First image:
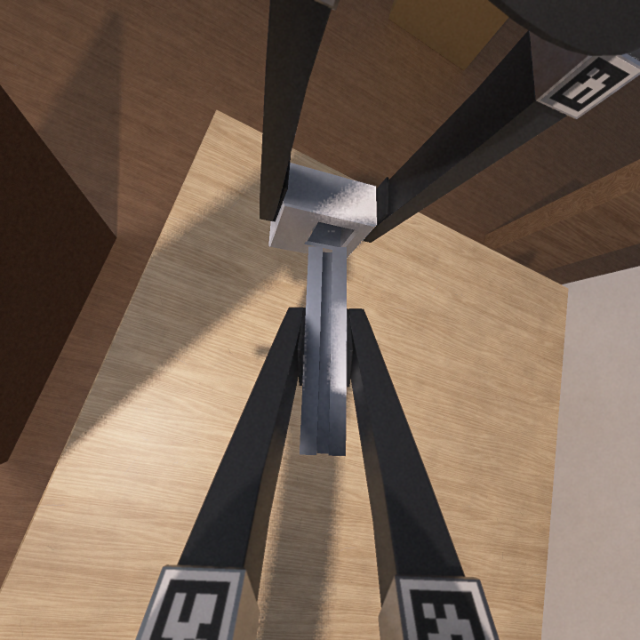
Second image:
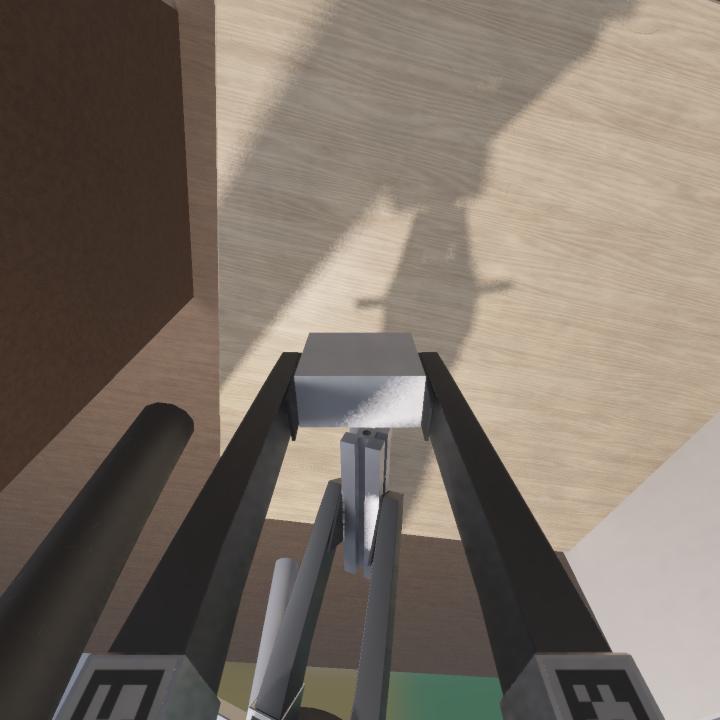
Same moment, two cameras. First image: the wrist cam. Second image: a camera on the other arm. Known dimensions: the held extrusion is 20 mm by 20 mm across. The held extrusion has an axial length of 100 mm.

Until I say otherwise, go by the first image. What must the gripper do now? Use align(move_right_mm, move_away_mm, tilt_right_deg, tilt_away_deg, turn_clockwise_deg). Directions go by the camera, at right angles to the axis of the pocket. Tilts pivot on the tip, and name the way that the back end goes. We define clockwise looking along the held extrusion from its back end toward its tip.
align(1.4, 5.3, 0, 0, 19)

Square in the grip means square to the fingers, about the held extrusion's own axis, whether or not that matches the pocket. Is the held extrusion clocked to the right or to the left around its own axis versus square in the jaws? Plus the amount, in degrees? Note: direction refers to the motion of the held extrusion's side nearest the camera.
0°
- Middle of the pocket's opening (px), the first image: (330, 237)
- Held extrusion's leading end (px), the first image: (327, 256)
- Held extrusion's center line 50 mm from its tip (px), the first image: (325, 344)
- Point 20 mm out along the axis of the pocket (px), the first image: (329, 269)
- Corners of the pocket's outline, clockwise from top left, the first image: (318, 223), (355, 231), (340, 249), (307, 243)
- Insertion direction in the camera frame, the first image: [0.03, -0.96, 0.28]
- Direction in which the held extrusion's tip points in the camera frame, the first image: [0.03, -0.96, 0.28]
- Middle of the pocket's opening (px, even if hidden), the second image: (373, 402)
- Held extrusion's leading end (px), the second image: (366, 432)
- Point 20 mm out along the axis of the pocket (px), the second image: (372, 435)
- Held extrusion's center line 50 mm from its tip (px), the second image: (365, 504)
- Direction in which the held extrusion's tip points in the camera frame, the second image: [0.00, -0.89, -0.46]
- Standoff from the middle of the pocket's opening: 14.8 mm
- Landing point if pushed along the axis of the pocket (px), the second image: (367, 407)
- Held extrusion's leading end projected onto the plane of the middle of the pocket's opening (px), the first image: (328, 232)

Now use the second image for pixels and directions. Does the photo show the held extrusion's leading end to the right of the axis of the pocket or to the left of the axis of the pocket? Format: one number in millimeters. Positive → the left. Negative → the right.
2.9

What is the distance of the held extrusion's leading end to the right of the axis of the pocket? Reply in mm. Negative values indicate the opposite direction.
-2.9
